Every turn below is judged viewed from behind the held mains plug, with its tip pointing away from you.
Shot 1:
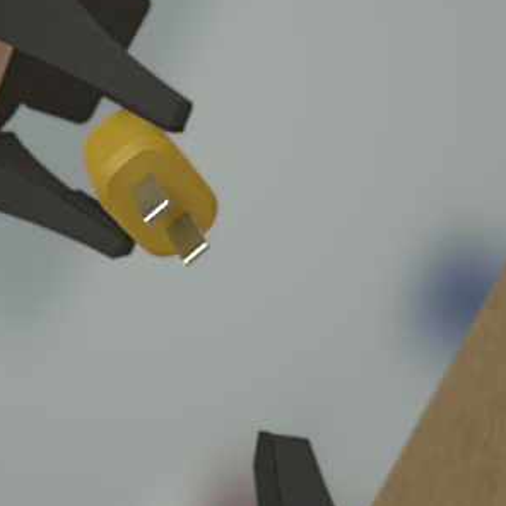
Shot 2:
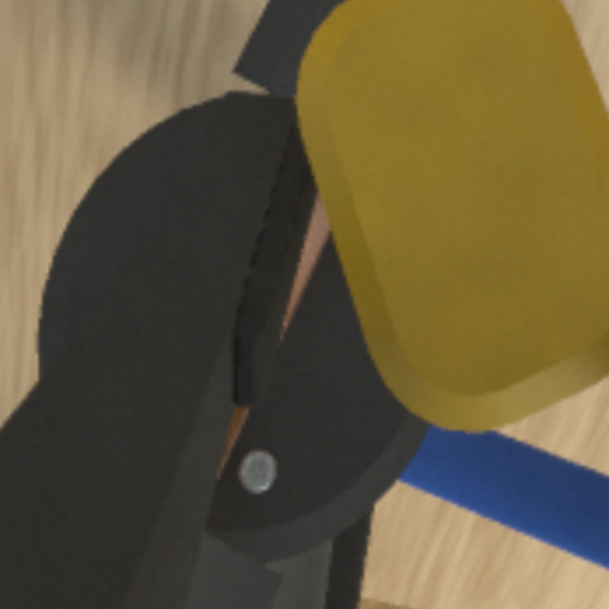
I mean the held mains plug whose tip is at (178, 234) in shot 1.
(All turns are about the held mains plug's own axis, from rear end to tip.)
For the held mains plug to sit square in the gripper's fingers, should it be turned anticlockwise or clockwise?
clockwise
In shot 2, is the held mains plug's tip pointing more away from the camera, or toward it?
away
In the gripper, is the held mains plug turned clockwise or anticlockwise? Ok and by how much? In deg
anticlockwise, 28°
